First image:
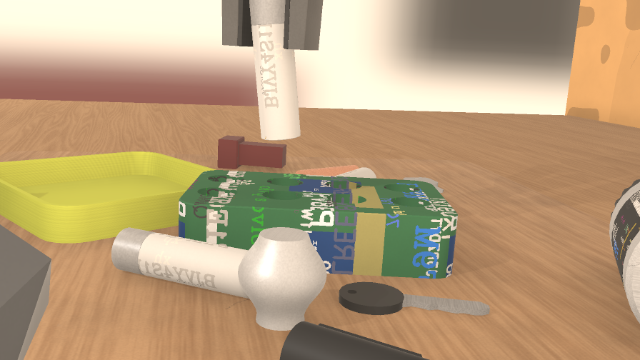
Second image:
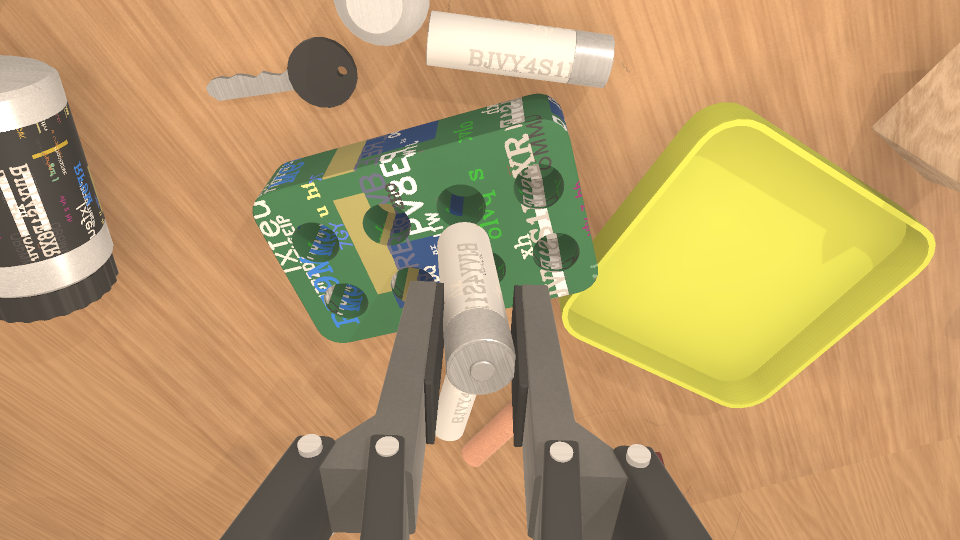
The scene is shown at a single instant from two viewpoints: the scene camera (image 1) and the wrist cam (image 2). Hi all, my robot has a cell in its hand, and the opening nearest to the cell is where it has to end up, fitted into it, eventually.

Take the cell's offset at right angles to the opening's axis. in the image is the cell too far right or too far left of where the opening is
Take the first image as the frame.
too far left
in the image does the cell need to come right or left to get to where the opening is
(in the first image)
right
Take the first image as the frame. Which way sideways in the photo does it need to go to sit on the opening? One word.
right
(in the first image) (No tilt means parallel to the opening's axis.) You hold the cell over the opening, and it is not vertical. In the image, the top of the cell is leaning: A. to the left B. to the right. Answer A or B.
A
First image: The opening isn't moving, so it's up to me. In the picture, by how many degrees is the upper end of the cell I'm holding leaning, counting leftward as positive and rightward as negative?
7°
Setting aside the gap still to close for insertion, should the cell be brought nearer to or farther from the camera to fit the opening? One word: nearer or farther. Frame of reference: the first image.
nearer
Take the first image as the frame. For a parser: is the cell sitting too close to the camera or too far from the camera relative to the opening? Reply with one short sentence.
It is too far from the camera.
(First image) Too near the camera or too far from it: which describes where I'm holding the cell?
Too far from it.
